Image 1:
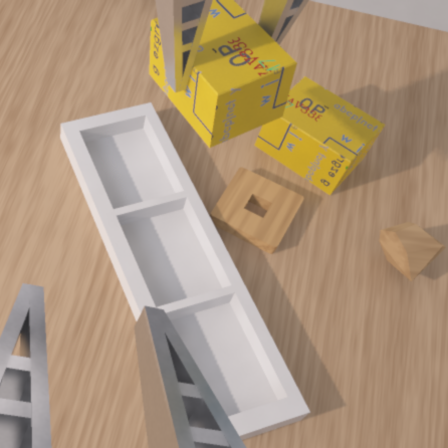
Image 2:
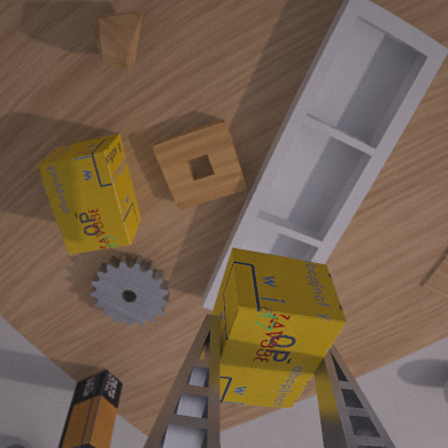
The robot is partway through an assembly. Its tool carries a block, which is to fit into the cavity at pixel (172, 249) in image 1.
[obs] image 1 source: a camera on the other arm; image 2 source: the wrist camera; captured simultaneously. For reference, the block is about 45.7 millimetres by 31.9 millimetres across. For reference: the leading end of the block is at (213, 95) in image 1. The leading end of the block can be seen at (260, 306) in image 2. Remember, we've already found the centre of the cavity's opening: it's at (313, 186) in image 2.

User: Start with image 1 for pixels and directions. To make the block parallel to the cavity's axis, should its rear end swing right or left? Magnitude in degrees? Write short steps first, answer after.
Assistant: Leading end at (213, 95)
20 mm back along its center line: (219, 54)
If it were straight, that would be at (225, 56)
The difference has a component of 6.1 px left
At about 2.76 px/mm, that's 6.1 / 2.76 = 2.2 mm
Its rear end leans asin(2.2 / 20) = 6° that way, so its leading end points right
Final answer: right, 6°
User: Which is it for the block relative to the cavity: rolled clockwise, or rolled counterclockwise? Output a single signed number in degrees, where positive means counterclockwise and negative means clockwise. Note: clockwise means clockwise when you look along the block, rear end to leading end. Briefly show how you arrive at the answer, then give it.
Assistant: Across its leading end, its midline runs from (179, 109) to (247, 81)
Matched to the cavity, that would run from (176, 106) to (249, 84)
So it's rolled about 7° counterclockwise
Final answer: 7
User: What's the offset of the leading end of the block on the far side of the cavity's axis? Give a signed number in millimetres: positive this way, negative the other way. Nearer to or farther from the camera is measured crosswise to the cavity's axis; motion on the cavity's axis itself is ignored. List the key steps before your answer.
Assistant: Image 1: leading end at (213, 95), cavity at (172, 249)
Image 2: leading end at (260, 306), cavity at (313, 186)
Let g be the gap along the axis, d the offset away from image 1's camera, and s the offset to the right in image 1
s ≈ -2.4 mm
In image 1 it looks 62.3 mm out along the axis: 0.54 g + 0.84 d + 0.01 s = 62.3
In image 2 it looks -33.4 mm across the axis (right is positive): -1.0 d - 0.07 s = -33.4
Solving: g = 63.2 mm, d = 33.6 mm
Final answer: 33.6
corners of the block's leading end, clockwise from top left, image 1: (150, 75), (216, 48), (280, 117), (209, 147)
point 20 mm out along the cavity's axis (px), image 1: (179, 225)
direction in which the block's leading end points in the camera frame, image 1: [0.08, 0.52, 0.85]
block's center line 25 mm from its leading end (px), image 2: (268, 362)
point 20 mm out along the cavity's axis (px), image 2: (321, 204)
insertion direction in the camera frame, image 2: [-0.04, -0.63, 0.77]
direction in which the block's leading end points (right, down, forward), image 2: [-0.09, -0.70, 0.70]
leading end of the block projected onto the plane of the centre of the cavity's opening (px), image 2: (252, 223)
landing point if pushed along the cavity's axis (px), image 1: (184, 190)
